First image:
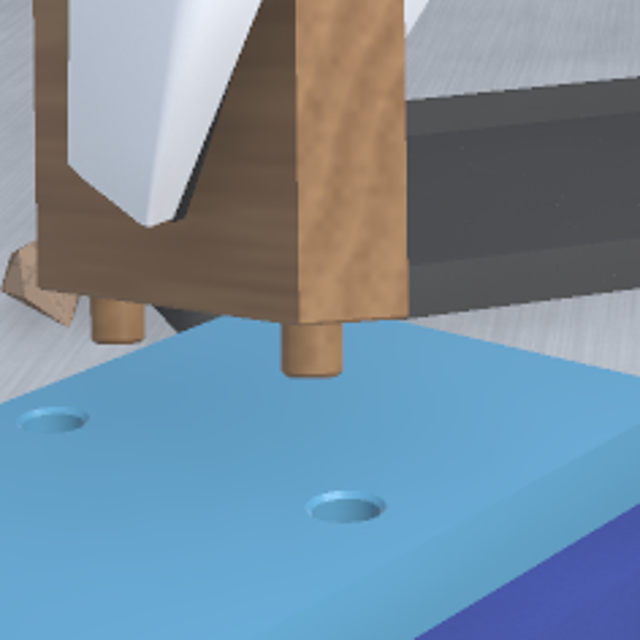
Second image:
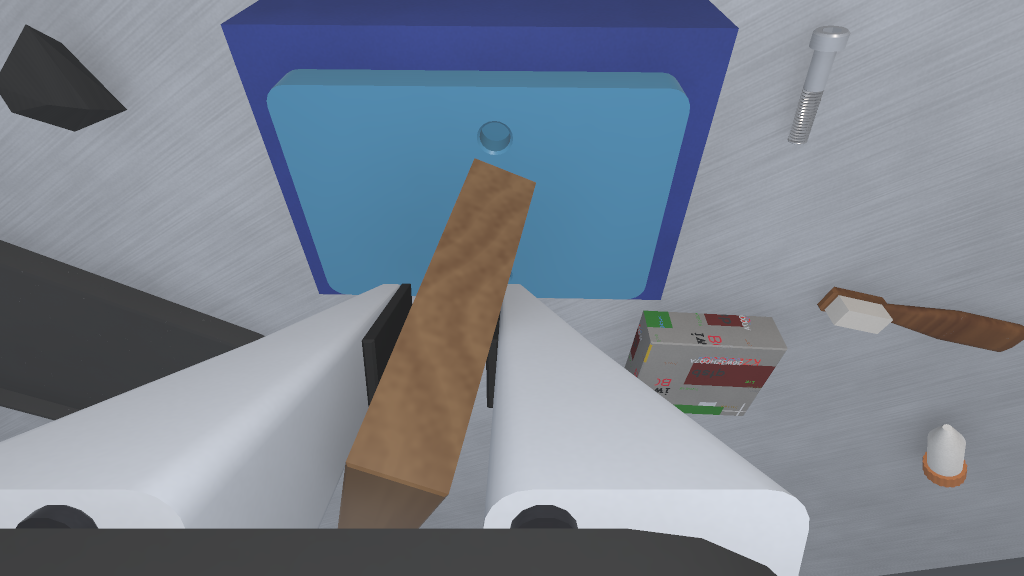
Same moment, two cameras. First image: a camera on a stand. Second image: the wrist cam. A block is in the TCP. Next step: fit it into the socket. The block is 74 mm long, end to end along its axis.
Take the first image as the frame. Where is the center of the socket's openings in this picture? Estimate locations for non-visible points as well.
[192, 461]
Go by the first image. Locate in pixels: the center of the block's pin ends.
[208, 358]
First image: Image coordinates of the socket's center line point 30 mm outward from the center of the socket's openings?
[183, 223]
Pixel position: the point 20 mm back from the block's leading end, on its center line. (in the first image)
[206, 193]
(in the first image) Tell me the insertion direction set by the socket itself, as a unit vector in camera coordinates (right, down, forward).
[0.02, 0.97, 0.25]
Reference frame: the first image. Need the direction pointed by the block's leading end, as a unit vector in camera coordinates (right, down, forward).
[0.01, 1.00, 0.02]
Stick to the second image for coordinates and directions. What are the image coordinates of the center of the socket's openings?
[496, 214]
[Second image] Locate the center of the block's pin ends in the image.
[477, 241]
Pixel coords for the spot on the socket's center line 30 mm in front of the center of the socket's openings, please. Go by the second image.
[491, 283]
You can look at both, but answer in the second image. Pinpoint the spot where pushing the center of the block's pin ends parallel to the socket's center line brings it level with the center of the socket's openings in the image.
[480, 217]
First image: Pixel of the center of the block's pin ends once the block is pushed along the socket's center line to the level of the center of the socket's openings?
[211, 447]
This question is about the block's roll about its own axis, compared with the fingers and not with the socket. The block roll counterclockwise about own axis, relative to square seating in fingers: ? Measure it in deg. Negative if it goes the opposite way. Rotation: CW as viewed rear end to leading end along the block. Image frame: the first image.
-18
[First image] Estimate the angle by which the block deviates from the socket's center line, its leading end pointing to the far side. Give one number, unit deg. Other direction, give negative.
-13
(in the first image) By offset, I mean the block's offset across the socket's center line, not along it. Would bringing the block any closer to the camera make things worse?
No
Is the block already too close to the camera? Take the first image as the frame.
No
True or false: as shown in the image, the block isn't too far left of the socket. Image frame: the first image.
True
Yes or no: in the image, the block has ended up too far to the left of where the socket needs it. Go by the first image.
No
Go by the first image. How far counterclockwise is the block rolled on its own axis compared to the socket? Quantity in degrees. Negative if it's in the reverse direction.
-19
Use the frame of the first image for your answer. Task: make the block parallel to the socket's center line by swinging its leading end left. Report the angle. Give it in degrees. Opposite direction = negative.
-1
